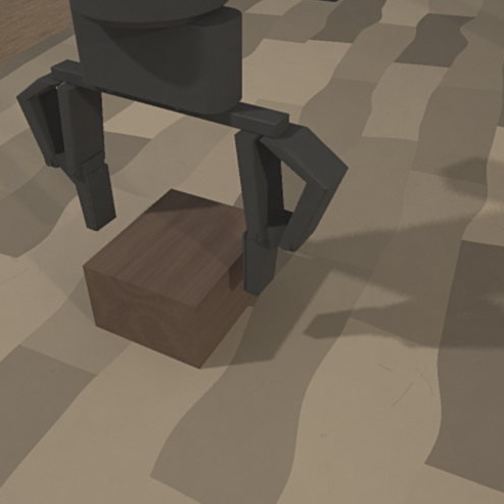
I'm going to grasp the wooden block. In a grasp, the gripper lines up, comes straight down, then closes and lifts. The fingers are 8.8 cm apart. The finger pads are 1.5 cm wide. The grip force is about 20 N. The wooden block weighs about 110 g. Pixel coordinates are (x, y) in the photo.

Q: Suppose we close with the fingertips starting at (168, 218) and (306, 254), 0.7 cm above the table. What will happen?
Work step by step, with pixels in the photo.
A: Way in: clear.
Between the pads: nothing. They close 0.6 cm to the side of it.
Answer: The fingers miss it, and close on air.
